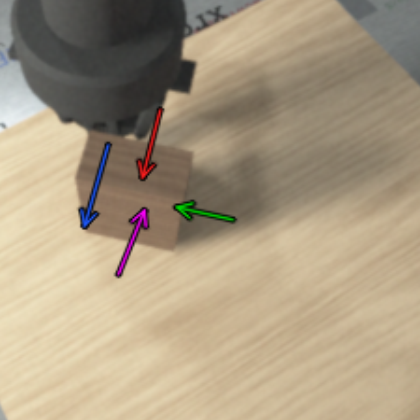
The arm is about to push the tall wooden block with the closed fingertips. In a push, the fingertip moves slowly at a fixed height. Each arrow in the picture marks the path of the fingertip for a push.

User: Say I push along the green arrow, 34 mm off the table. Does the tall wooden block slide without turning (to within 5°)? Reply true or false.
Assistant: true
